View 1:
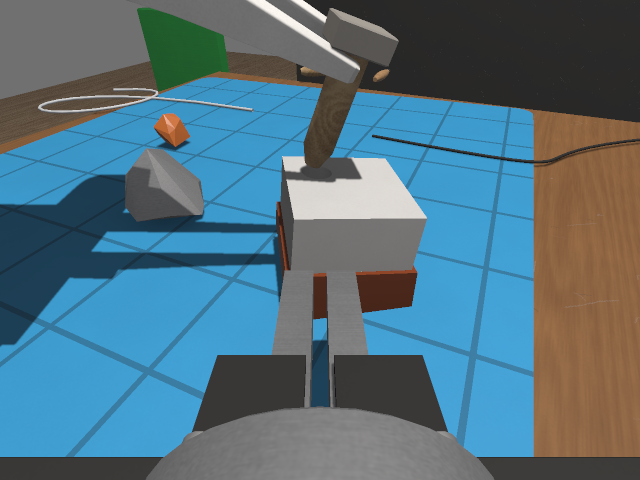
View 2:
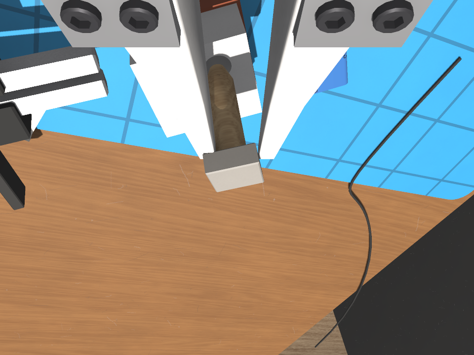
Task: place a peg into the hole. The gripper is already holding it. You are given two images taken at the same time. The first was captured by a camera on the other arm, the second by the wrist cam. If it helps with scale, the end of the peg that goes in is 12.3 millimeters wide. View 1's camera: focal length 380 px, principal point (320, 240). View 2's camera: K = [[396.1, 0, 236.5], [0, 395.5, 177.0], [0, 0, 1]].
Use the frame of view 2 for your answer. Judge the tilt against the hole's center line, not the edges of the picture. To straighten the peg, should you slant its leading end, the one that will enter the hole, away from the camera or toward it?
away
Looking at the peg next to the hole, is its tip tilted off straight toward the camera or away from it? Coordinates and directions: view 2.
Its tip is tilted off toward the camera.
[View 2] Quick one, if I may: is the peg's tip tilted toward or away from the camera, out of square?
Toward
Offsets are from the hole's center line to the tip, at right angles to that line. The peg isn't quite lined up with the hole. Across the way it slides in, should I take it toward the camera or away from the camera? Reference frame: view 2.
away
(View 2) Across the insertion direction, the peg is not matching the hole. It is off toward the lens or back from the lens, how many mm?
Toward the lens, 2.2 mm.
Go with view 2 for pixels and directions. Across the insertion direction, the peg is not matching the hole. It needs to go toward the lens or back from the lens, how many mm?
Back from the lens, 2.2 mm.
